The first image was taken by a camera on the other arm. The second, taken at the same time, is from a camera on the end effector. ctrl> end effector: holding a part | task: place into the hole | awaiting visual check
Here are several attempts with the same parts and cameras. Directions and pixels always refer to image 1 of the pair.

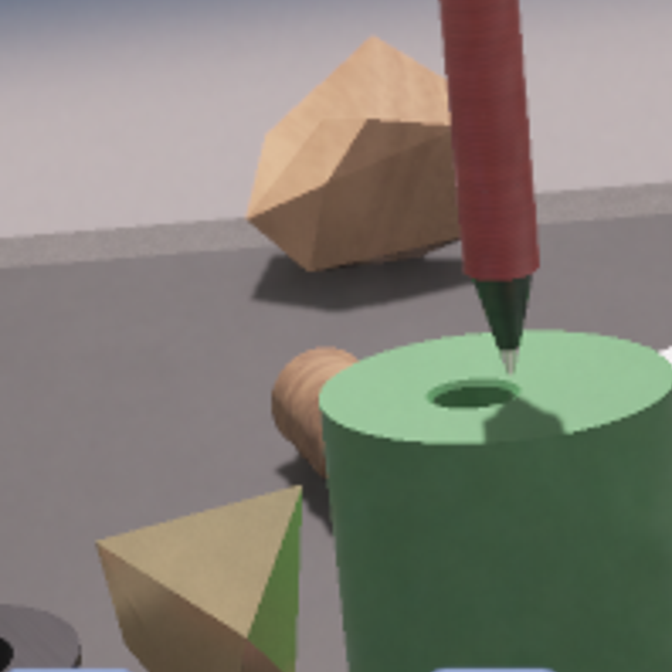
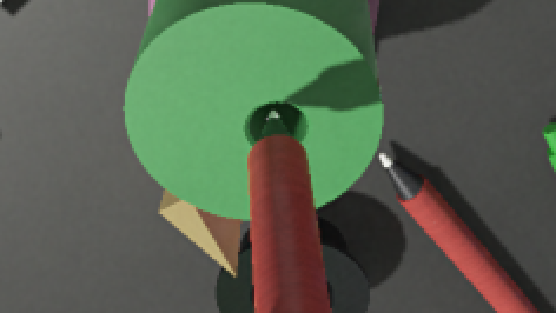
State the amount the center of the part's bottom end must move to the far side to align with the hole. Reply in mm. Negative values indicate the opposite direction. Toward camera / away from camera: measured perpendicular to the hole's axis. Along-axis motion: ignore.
0.5
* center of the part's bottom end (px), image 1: [510, 373]
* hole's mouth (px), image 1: [473, 393]
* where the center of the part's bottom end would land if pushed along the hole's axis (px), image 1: [512, 391]

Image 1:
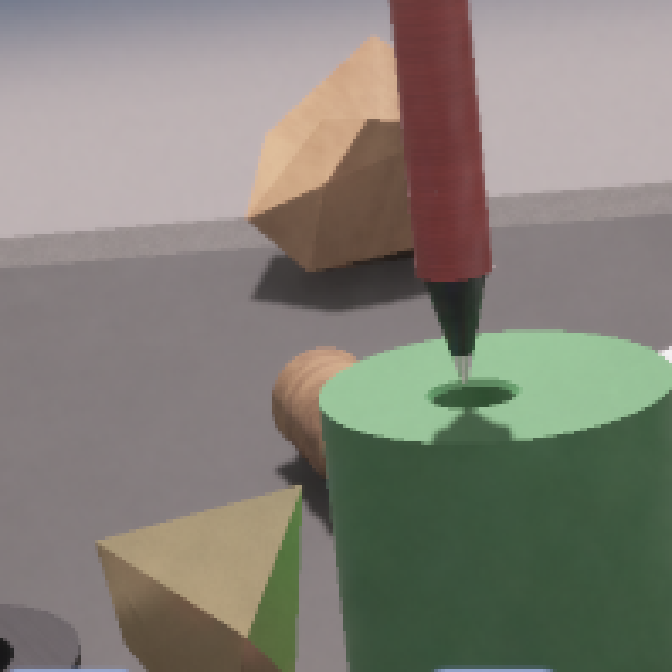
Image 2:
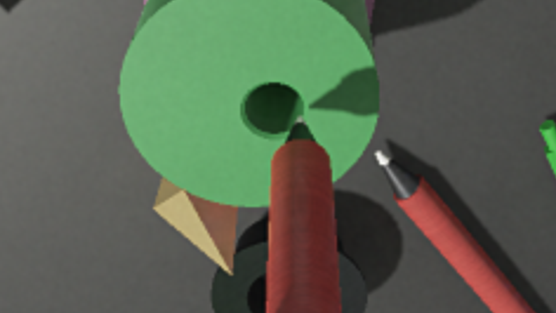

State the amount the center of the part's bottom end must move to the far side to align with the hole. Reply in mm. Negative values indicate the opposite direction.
4.7
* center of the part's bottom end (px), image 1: [464, 380]
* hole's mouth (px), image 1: [473, 393]
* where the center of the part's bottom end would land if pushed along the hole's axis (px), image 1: [466, 404]

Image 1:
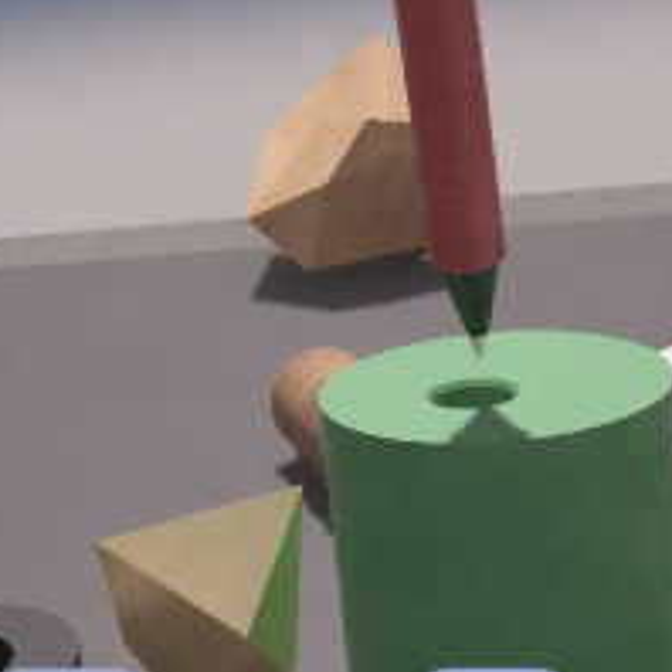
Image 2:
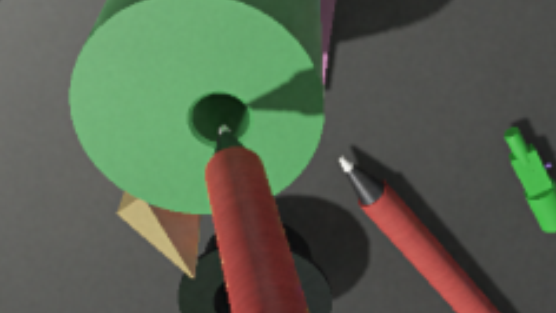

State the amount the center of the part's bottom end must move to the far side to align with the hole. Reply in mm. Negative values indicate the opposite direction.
1.5
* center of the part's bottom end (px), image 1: [480, 356]
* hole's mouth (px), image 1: [473, 393]
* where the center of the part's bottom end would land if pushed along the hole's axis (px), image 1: [484, 395]
